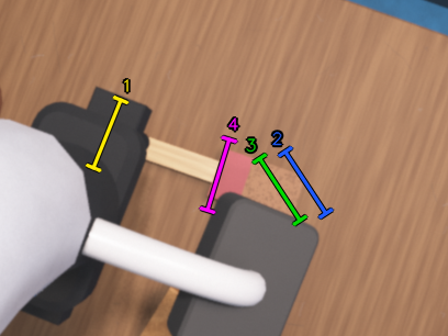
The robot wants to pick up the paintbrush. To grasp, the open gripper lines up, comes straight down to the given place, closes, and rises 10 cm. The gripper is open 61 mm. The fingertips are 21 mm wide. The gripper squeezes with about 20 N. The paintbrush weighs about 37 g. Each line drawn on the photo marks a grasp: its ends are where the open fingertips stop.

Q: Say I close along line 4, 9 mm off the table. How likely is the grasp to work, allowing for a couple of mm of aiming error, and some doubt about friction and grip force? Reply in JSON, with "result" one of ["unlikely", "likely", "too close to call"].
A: {"result": "likely"}
